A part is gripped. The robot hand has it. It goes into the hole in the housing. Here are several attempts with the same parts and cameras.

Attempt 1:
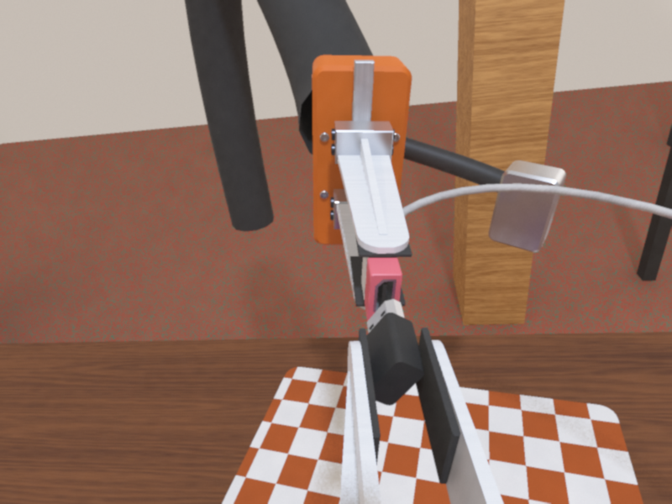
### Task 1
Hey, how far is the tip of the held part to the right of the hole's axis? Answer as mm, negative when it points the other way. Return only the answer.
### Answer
-1.9
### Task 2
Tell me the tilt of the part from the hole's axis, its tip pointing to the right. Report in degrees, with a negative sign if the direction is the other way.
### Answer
0
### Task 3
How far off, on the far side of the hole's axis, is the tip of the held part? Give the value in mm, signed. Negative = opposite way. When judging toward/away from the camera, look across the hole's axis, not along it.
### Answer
-3.3
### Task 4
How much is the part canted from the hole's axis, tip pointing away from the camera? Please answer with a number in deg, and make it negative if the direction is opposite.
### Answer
0
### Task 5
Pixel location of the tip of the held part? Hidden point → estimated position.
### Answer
(381, 314)
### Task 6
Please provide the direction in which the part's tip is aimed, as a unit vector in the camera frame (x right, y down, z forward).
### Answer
[-0.04, -0.54, 0.84]
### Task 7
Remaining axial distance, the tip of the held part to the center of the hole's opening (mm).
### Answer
11.1 mm

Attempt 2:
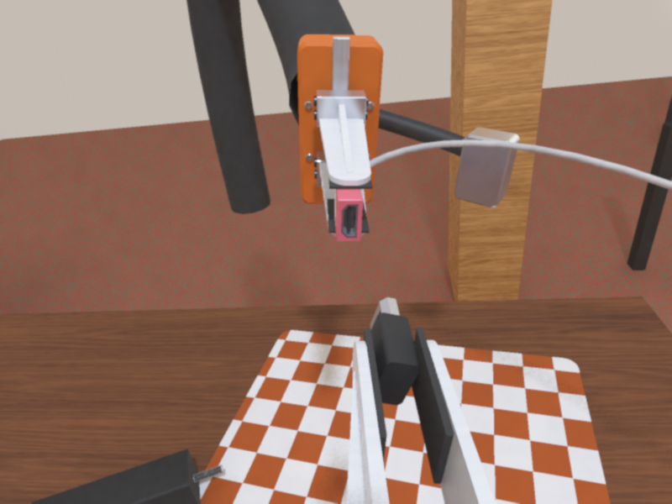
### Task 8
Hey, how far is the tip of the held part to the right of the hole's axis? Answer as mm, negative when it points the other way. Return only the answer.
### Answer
6.0
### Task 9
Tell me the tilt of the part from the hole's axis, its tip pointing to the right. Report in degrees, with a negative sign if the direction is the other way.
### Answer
0
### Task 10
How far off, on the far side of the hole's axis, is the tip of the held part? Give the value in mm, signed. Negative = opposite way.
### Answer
2.0
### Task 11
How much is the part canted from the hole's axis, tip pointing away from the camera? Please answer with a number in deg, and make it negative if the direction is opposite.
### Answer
0
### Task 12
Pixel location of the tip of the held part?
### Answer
(381, 314)
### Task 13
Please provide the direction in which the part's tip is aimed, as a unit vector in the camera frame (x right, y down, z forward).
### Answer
[-0.04, -0.54, 0.84]
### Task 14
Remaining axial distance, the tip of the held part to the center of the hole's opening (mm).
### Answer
58.4 mm

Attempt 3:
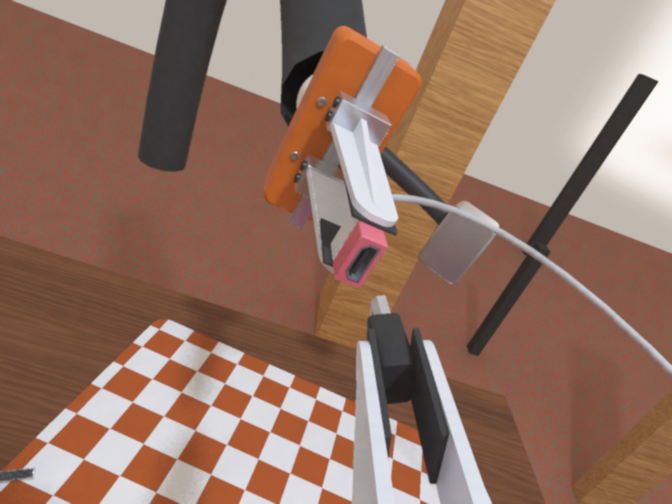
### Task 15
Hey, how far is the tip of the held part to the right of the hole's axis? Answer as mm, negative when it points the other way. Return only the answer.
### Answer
1.9
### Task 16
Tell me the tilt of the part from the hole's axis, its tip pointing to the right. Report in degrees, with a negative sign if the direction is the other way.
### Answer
-2
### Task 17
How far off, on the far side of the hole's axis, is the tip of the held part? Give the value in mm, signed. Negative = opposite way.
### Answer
4.7
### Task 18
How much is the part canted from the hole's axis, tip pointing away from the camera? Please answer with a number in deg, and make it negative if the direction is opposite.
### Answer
-2
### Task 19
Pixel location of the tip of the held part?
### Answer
(376, 312)
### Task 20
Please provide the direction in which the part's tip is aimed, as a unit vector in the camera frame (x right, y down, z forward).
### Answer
[-0.11, -0.57, 0.81]
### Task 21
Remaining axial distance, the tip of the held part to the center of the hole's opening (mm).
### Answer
20.9 mm

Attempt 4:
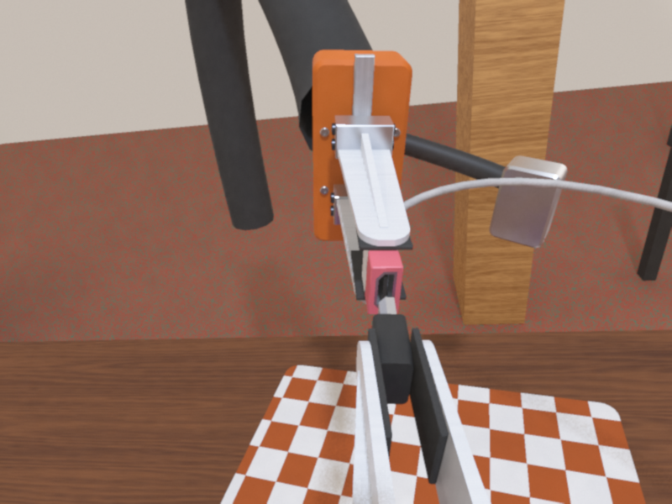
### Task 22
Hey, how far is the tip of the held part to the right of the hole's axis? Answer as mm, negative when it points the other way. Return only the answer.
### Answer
-1.5
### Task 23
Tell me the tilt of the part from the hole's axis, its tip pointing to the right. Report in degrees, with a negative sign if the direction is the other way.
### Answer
3
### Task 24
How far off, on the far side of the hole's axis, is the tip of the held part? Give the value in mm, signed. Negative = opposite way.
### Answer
-0.4
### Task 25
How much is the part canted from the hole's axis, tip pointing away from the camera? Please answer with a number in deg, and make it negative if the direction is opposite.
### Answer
1
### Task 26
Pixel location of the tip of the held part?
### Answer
(384, 314)
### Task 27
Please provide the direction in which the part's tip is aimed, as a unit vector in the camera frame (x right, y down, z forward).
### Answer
[0.01, -0.54, 0.84]
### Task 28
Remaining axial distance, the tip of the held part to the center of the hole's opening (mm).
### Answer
11.4 mm

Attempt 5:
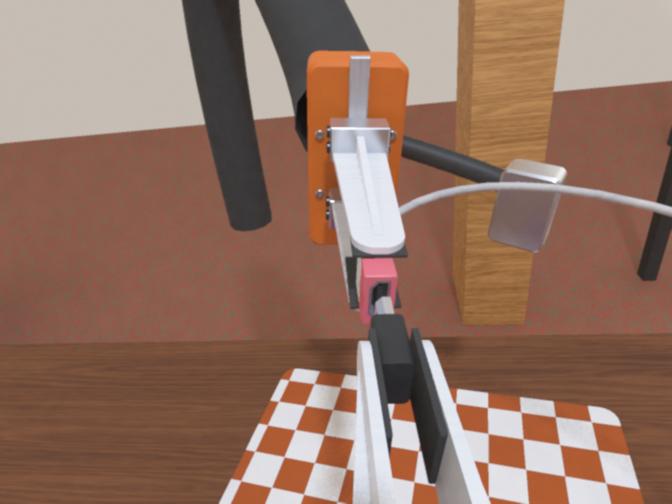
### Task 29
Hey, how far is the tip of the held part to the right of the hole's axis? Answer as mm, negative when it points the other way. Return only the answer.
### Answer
0.0
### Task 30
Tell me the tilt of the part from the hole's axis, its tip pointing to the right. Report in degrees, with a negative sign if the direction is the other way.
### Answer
0
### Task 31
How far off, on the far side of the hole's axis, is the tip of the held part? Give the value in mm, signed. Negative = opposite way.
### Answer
0.0
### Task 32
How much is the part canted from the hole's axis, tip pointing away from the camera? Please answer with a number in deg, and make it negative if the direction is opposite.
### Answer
0
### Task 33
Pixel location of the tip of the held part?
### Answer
(381, 314)
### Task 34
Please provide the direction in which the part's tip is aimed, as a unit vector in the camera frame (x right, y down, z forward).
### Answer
[-0.04, -0.54, 0.84]
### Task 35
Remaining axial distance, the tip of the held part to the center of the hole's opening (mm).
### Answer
6.5 mm

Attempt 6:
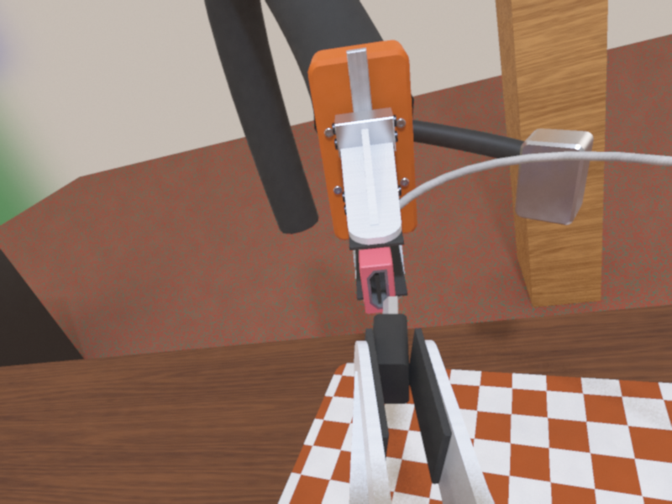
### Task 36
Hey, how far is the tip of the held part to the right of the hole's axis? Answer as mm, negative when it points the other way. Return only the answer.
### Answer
3.1
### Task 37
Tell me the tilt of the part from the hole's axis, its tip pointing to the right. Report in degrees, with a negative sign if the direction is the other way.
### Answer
4
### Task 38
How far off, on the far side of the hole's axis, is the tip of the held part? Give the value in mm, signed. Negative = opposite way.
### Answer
1.7
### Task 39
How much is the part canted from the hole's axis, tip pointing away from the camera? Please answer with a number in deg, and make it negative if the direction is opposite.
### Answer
0
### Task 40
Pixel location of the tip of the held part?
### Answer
(391, 313)
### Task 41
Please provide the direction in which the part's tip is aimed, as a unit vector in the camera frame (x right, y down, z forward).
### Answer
[0.10, -0.55, 0.83]
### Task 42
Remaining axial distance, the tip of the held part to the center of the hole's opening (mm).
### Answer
10.0 mm

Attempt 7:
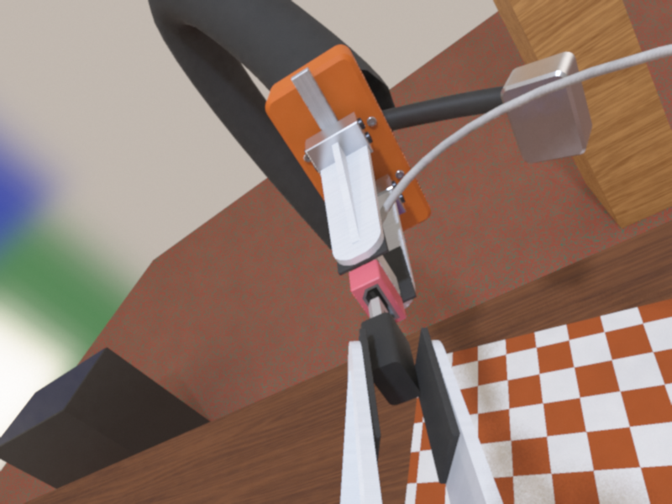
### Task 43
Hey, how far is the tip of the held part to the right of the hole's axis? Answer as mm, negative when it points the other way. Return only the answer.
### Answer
0.1
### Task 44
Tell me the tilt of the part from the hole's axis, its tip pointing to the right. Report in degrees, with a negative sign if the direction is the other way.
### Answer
0
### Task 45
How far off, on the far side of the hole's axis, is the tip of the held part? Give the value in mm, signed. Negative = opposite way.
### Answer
0.0
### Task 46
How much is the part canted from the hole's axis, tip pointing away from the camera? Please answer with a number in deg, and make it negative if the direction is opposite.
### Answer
0
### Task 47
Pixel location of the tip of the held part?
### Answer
(381, 314)
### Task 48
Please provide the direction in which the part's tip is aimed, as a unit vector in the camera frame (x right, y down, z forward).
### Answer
[-0.04, -0.54, 0.84]
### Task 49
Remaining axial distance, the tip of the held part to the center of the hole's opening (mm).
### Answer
4.4 mm

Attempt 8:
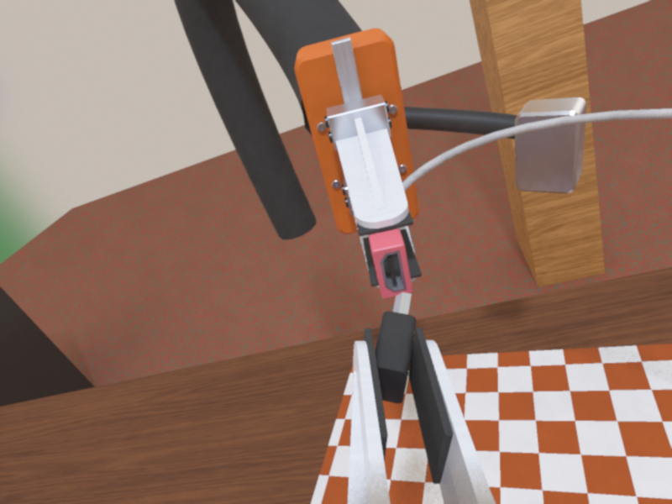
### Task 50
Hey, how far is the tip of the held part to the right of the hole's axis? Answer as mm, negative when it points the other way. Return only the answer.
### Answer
0.0
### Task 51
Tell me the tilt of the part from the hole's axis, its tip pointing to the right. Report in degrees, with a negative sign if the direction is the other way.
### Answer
18
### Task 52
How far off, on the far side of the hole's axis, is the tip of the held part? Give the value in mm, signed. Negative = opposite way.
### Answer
4.7
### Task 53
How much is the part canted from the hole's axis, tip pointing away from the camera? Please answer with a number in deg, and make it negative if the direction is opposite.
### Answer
-5
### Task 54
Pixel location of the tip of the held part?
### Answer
(401, 307)
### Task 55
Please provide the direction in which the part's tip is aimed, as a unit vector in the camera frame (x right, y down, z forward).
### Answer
[0.24, -0.65, 0.72]
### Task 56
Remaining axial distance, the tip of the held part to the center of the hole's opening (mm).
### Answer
12.1 mm
